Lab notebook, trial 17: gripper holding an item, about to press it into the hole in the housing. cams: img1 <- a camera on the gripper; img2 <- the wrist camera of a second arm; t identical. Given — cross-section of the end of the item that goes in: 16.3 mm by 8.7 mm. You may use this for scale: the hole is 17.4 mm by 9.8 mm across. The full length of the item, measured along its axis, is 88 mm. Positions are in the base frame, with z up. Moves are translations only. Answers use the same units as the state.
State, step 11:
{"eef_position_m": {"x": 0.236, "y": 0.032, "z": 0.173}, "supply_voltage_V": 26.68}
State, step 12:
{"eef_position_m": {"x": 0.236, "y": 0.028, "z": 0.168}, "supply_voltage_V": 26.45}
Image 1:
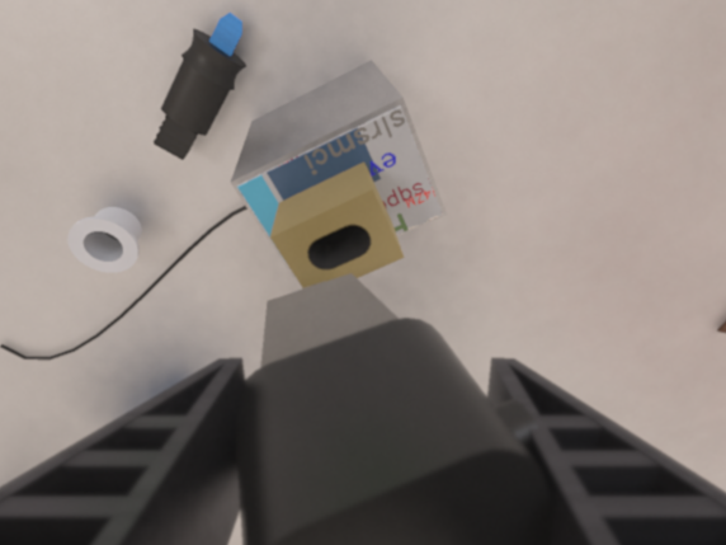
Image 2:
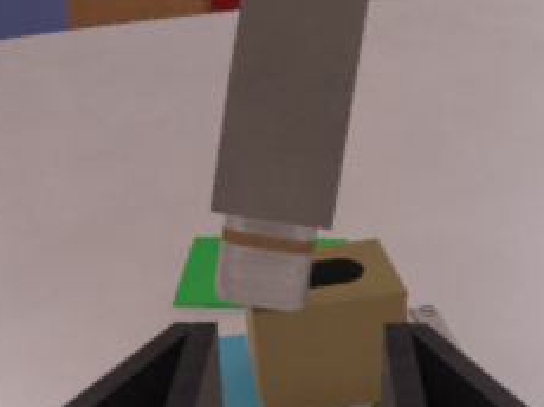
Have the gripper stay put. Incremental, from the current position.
{"x": 0.000, "y": 0.000, "z": 0.000}

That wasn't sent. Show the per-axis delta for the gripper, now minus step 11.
{"x": 0.000, "y": -0.004, "z": -0.005}
